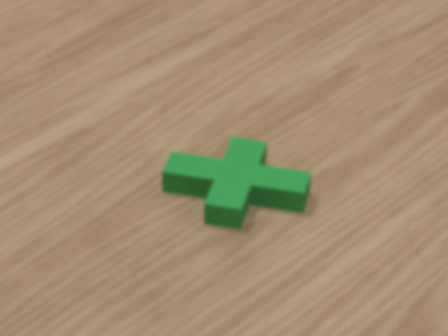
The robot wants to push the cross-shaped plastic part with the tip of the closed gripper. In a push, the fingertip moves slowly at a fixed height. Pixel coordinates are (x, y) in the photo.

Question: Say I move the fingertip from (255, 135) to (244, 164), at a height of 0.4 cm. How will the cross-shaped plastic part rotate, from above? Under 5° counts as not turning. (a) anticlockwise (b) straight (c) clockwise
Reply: b
